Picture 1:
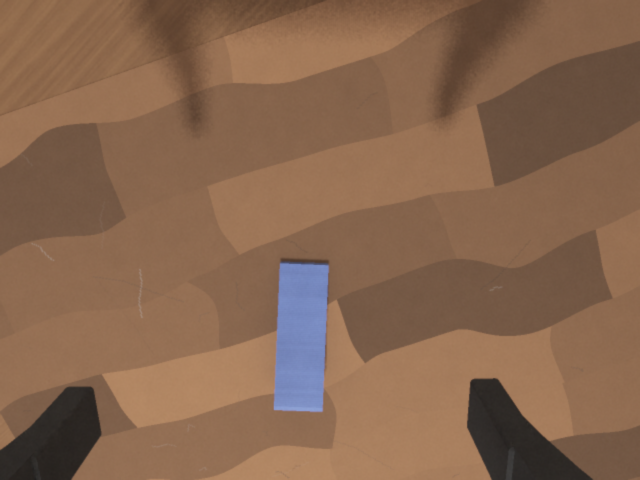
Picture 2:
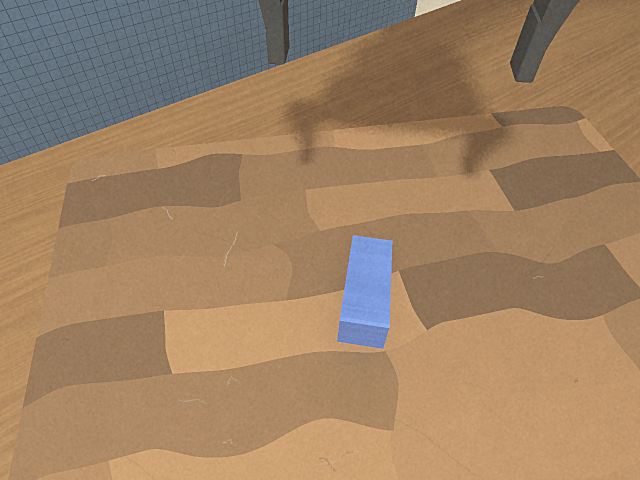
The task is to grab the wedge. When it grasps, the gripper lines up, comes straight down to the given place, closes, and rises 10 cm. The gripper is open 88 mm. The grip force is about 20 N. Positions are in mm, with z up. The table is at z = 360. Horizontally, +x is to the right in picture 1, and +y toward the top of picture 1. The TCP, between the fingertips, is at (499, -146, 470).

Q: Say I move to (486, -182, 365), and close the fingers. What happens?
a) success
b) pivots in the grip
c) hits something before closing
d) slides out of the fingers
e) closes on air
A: a

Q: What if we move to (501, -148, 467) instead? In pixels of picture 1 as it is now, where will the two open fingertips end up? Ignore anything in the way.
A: (113, 408) and (470, 401)
